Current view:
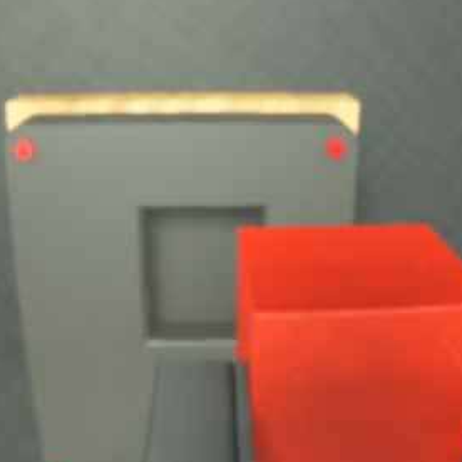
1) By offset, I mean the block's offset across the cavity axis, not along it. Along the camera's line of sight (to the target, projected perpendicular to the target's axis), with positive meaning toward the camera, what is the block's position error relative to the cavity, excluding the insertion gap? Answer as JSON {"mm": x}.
{"mm": 16.3}
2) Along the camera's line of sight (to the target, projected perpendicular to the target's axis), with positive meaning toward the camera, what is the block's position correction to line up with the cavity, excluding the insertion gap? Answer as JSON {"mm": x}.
{"mm": -16.3}
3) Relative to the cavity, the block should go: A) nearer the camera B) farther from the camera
B
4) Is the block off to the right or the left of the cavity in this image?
The right
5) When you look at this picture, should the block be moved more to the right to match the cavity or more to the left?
left
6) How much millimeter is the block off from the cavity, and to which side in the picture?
19.6 mm to the right
